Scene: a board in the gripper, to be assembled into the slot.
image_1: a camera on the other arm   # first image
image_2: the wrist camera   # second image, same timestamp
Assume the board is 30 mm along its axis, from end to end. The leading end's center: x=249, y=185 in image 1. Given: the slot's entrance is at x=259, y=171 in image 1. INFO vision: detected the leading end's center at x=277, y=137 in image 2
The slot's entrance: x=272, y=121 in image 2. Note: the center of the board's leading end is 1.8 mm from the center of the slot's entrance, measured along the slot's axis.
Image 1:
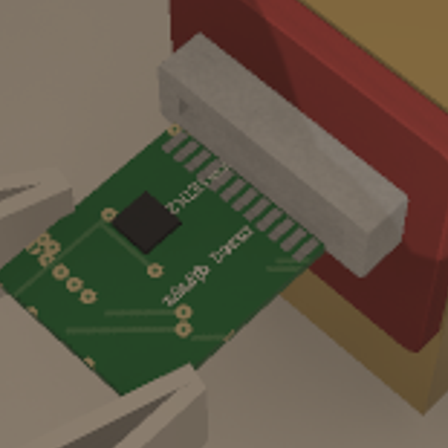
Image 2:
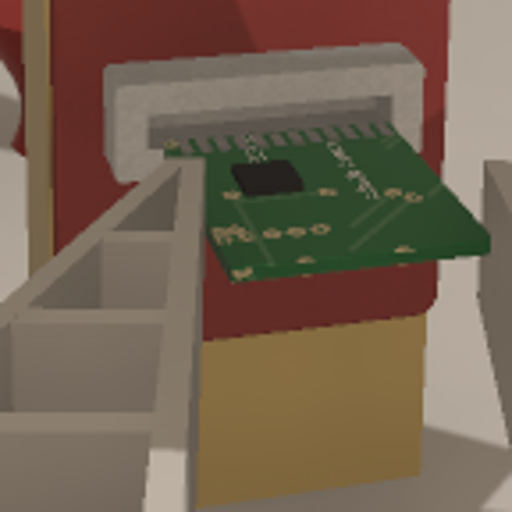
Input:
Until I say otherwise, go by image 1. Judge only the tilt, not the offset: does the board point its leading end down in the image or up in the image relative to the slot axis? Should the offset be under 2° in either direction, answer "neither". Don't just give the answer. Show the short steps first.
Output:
Leading end at x=249, y=185
30 mm back along its center line: x=68, y=343
If it were straight, that would be at x=69, y=344
The difference has a component of 0.3 px up in the image
At about 8.68 px/mm, that's 0.3 / 8.68 = 0.0 mm
Its rear end leans asin(0.0 / 30) = 0° that way
Answer: neither
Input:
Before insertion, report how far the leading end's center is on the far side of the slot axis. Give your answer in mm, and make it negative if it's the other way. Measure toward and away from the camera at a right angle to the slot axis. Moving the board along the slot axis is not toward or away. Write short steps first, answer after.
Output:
Image 1: leading end at x=249, y=185, slot at x=259, y=171
Image 2: leading end at x=277, y=137, slot at x=272, y=121
Let g be the gap along the axis, d the offset away from image 1's camera, and s the offset downward in image 1
s ≈ 0.5 mm
In image 1 it looks 2.0 mm out along the axis: 0.92 g + 0.4 d = 2.0
In image 2 it looks -0.6 mm across the axis (right is positive): -0.84 d + 0.54 s = -0.6
Solving: g = 1.7 mm, d = 1.0 mm
Answer: 1.0
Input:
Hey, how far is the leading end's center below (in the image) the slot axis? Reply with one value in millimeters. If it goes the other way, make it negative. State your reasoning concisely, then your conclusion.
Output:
Leading end at x=249, y=185, slot at x=259, y=171
Gap along the axis ≈ 1.8 mm
Pushed straight in, it lands at x=259, y=176
Its miss has a component of 4.3 px down in the image
Scale that way ≈ 8.22 px/mm
Offset = 4.3 / 8.22 = 0.5 mm
Answer: 0.5
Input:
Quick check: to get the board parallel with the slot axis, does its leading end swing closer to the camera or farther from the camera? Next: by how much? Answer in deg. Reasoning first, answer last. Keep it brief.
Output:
If it were straight, the board would be seen about 67° from end-on
It's seen about 67° from end-on
Its rear end leans 67 - 67 = 0°
Answer: 0°
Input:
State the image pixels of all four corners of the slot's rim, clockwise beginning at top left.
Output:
x=178, y=96, x=344, y=231, x=342, y=247, x=179, y=114
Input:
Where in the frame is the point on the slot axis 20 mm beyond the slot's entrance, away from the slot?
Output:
x=141, y=274
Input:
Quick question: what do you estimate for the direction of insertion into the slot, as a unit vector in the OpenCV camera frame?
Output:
[0.70, -0.63, 0.35]
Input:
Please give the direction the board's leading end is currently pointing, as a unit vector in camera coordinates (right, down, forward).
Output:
[0.70, -0.62, 0.36]
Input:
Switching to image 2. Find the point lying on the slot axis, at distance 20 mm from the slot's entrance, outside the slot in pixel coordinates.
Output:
x=326, y=196
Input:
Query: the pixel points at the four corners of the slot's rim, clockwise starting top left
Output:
x=147, y=115, x=393, y=94, x=392, y=128, x=147, y=150
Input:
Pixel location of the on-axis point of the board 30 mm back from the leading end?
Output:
x=364, y=259
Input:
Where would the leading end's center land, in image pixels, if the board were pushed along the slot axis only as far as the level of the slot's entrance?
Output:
x=273, y=131
